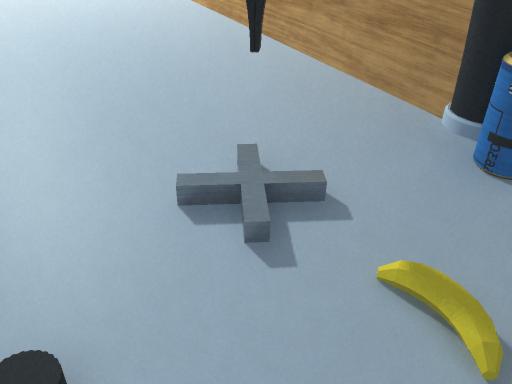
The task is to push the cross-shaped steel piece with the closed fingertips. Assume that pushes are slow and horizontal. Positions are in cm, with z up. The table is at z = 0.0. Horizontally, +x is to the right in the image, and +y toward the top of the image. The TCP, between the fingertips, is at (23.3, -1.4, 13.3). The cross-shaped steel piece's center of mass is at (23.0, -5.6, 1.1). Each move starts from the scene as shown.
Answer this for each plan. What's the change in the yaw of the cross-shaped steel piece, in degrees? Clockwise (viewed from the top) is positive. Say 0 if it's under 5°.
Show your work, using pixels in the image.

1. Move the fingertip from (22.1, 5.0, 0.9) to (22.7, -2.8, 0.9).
Center of mass: (251, 187)
Path: (244, 140) to (248, 174)
Looking along the push, its line passes 0.1 cm right of the center of mass.
That leaves almost no lever to turn it.
Answer: 0

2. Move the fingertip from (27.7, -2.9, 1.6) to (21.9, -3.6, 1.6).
Center of mass: (251, 187)
Path: (297, 170) to (240, 173)
Looking along the push, its line passes 2.1 cm right of the center of mass.
Pushing on the right turns it counterclockwise.
Answer: -17

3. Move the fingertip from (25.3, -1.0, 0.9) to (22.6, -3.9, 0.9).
Center of mass: (251, 187)
Path: (272, 166) to (247, 180)
Looking along the push, its line passes 1.4 cm right of the center of mass.
Pushing on the right turns it counterclockwise.
Answer: -13

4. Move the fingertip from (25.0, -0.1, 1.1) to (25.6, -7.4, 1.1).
Center of mass: (251, 187)
Path: (270, 160) to (278, 198)
Looking along the push, its line passes 2.4 cm left of the center of mass.
Pushing on the left turns it clockwise.
Answer: 27

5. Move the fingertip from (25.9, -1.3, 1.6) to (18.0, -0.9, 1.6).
Center of mass: (251, 187)
Path: (279, 162) to (204, 159)
Looking along the push, its line passes 4.4 cm right of the center of mass.
Pushing on the right turns it counterclockwise.
Answer: -41

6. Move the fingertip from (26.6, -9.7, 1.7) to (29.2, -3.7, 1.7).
Center of mass: (251, 187)
Path: (291, 207) to (313, 173)
Looking along the push, its line passes 5.0 cm right of the center of mass.
Pushing on the right turns it counterclockwise.
Answer: -20
